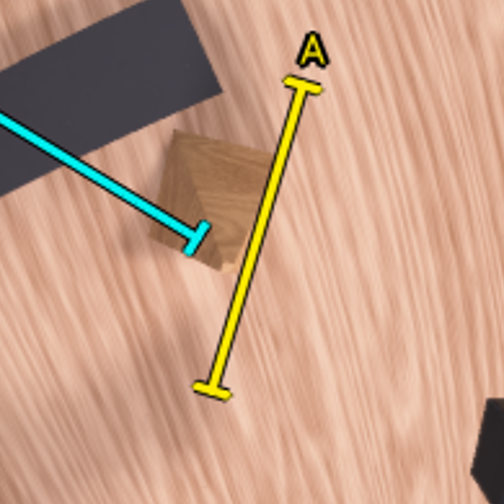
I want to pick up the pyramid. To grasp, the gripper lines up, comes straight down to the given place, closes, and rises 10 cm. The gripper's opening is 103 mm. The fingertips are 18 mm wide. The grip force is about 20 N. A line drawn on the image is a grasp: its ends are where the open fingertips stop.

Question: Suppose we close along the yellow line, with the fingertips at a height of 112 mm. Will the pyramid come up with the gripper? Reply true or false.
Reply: true
